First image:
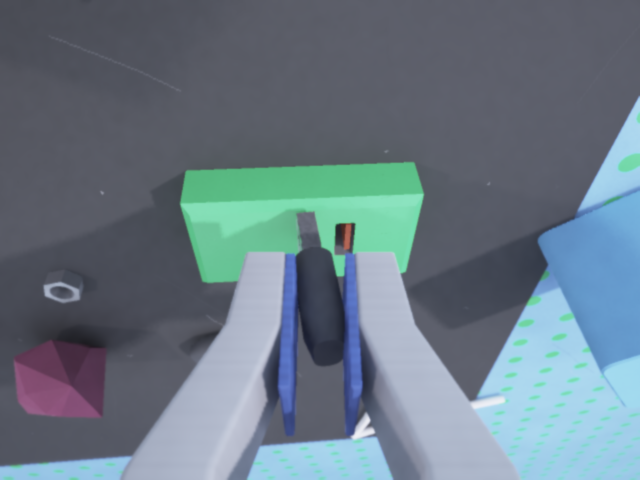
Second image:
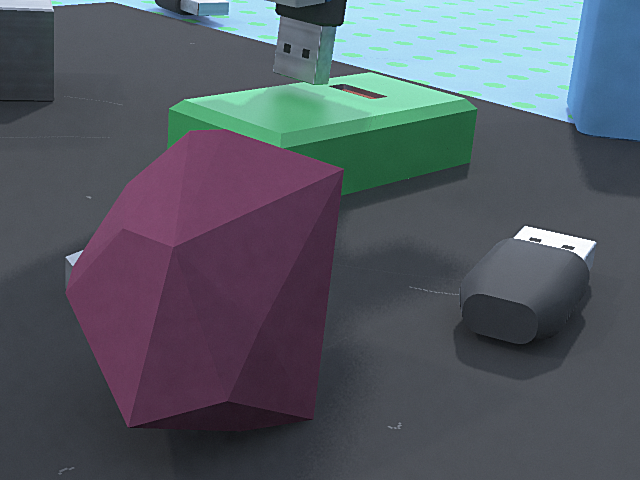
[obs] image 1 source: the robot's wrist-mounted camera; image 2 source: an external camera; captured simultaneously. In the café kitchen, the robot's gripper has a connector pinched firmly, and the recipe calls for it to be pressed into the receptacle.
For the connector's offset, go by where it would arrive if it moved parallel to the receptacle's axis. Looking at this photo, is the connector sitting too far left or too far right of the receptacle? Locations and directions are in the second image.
It's sitting too far left.

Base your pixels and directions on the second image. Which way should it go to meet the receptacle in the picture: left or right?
Right

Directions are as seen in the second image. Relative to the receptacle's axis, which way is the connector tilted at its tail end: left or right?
Right

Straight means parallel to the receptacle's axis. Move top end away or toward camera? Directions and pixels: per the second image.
toward

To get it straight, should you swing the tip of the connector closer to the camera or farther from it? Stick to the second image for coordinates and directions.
farther

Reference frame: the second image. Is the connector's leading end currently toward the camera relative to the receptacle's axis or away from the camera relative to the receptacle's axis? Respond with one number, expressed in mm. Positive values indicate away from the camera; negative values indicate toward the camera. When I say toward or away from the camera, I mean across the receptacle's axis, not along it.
-2
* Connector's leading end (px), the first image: (305, 228)
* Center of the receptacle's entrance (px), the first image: (344, 239)
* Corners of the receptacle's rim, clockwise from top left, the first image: (335, 223), (355, 222), (352, 254), (333, 255)
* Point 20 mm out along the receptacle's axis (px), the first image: (353, 305)
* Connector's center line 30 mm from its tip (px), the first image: (325, 337)
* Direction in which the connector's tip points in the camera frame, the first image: [-0.15, -0.75, 0.64]
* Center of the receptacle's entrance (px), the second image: (357, 91)
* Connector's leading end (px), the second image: (300, 78)
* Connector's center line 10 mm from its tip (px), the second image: (307, 29)
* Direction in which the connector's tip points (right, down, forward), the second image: [-0.14, 0.94, 0.30]
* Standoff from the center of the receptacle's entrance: 2 mm
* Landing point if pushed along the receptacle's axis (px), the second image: (299, 88)
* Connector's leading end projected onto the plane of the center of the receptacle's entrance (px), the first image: (305, 222)

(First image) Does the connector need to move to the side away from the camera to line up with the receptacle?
Yes

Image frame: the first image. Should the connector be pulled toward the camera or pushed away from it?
pushed
